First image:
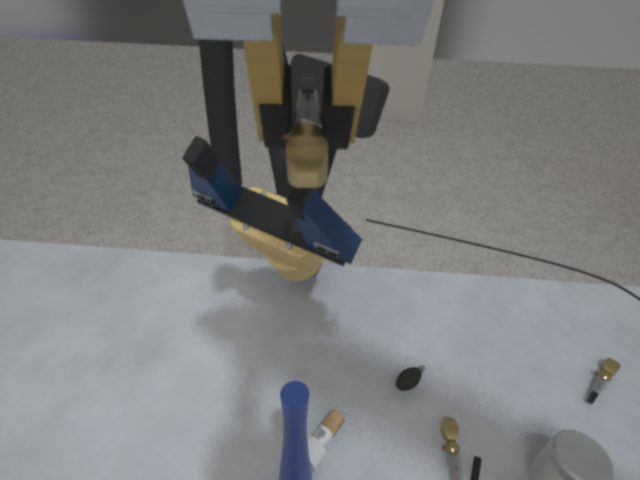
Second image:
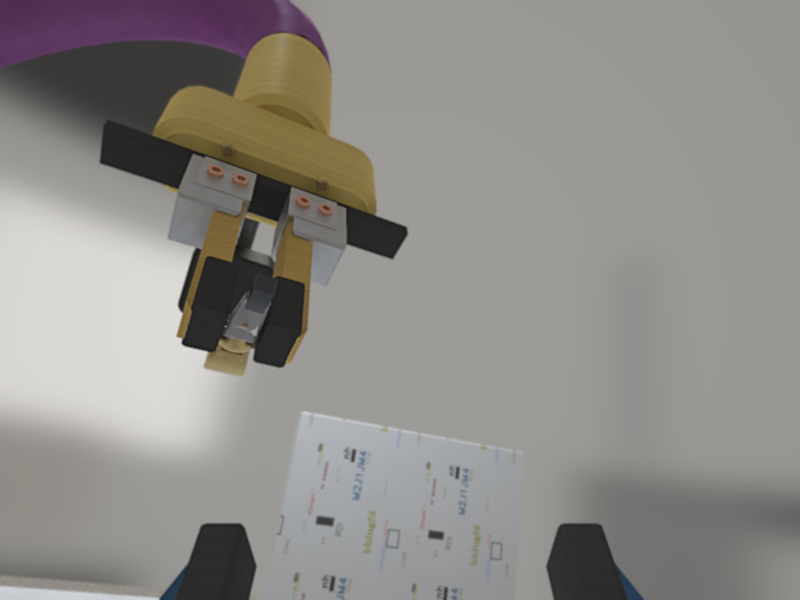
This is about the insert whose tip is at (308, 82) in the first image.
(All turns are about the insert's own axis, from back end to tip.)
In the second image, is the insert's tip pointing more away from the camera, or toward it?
Toward
